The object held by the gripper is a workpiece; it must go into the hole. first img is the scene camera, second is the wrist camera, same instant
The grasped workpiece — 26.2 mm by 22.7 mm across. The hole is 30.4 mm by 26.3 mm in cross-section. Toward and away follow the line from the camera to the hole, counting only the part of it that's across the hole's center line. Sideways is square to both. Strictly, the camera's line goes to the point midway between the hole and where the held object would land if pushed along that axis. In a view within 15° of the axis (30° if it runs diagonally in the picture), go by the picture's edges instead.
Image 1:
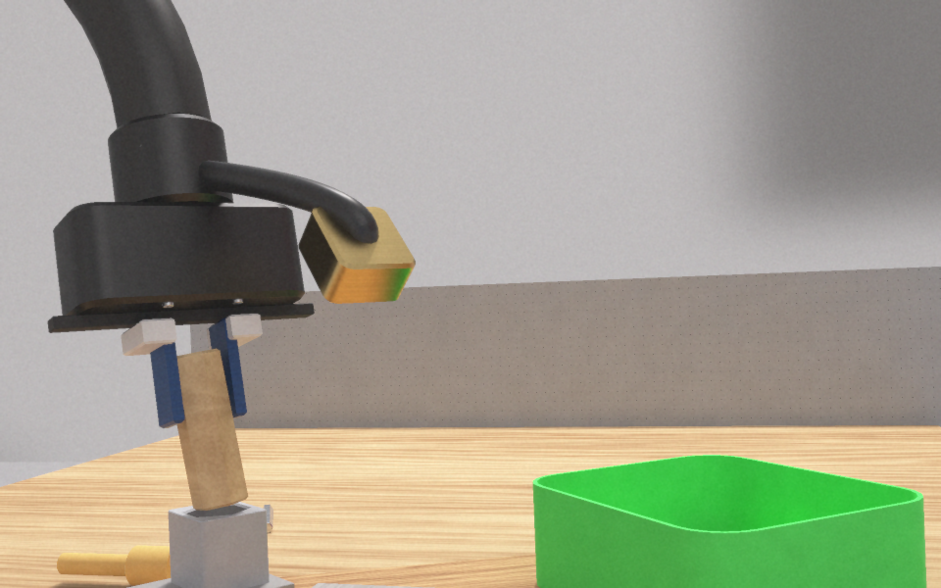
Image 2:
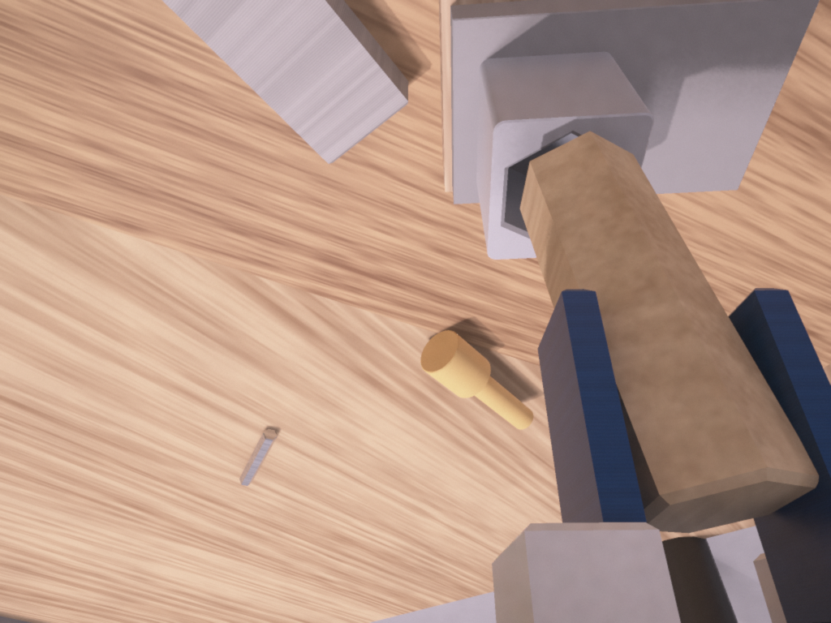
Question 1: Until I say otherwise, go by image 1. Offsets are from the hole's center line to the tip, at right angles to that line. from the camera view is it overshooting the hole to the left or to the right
to the right

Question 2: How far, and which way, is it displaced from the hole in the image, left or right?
2.2 mm right

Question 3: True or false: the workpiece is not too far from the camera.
True

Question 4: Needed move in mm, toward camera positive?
-6.2 mm

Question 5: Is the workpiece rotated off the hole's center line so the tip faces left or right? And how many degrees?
Right, 8.4°

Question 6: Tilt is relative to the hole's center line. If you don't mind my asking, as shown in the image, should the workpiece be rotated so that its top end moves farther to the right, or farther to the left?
Its top end should move 8.4° farther to the right.

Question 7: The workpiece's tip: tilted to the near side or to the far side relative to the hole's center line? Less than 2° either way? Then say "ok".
Near side

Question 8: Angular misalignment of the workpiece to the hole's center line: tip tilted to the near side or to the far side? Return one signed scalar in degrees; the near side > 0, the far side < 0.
4.1

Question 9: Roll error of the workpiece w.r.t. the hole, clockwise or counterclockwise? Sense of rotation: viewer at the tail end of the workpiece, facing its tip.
Clockwise
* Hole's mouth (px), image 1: [216, 509]
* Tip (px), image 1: [221, 504]
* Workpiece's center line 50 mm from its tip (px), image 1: [201, 401]
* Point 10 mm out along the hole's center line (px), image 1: [216, 489]
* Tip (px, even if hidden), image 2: [572, 179]
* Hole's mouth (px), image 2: [562, 195]
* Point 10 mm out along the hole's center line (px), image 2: [571, 220]
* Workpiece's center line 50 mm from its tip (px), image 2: [659, 370]
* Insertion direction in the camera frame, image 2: [0.00, -0.71, 0.70]
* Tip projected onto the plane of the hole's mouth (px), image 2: [569, 170]
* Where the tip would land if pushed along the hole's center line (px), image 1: [221, 512]
